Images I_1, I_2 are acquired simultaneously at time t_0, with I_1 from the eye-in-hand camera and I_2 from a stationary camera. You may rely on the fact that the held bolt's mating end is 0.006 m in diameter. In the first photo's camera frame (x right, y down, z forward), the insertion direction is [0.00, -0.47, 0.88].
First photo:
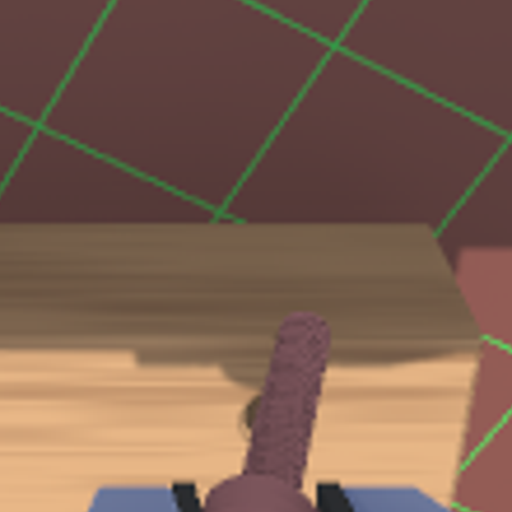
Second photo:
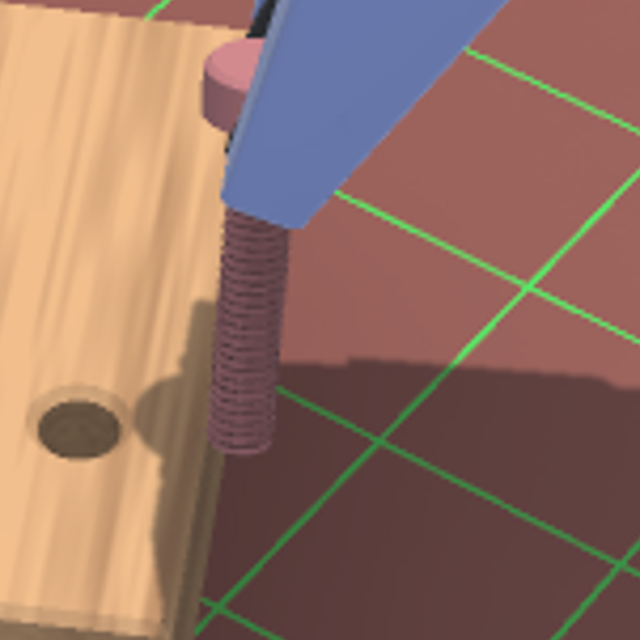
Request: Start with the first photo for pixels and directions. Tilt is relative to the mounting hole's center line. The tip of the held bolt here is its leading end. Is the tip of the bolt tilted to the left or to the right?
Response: The tip is tilted to the right.
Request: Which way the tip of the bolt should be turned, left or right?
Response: It should be turned to the left.
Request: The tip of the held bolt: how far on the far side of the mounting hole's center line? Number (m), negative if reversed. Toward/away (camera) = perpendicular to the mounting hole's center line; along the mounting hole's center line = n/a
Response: -0.0132
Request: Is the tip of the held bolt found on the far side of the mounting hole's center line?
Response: no
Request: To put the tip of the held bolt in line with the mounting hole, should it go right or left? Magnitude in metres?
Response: left, 0.0058 m
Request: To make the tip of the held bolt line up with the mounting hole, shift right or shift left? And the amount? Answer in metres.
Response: left, 0.0058 m
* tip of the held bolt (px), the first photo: (305, 331)
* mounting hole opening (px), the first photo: (276, 420)
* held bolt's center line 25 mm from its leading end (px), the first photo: (272, 477)
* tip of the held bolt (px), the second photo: (239, 440)
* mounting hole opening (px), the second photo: (79, 421)
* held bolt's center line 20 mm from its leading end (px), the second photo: (256, 234)
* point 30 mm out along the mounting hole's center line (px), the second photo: (88, 168)
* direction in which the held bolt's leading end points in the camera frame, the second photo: [-0.09, 0.90, 0.42]
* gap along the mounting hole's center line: 0.0018 m
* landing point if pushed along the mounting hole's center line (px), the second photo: (238, 455)
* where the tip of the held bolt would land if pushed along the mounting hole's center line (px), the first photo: (302, 322)
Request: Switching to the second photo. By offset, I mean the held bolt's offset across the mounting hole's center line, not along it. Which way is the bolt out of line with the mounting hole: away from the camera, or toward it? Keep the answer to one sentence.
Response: It is out of line toward the camera.
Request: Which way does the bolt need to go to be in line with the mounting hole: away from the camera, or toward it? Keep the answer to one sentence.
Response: It needs to go away from the camera.
